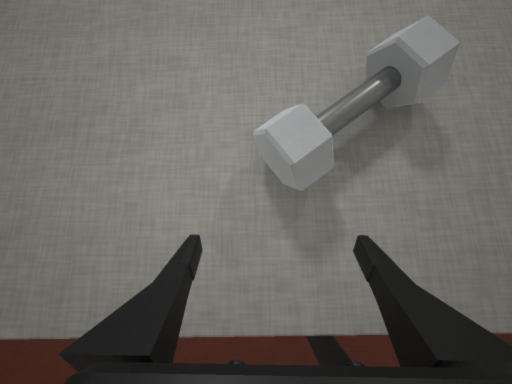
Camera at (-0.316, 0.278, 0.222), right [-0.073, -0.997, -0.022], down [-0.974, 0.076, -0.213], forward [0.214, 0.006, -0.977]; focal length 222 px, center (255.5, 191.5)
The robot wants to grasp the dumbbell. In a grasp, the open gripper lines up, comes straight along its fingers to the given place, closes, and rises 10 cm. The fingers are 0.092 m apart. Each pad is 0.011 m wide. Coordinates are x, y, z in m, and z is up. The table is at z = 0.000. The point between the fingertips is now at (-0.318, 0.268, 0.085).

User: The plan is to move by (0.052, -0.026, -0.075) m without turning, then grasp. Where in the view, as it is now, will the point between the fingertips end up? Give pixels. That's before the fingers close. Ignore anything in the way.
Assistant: (293, 185)

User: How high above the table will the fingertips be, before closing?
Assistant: 0.010 m

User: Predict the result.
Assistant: It slips out as the fingers close.
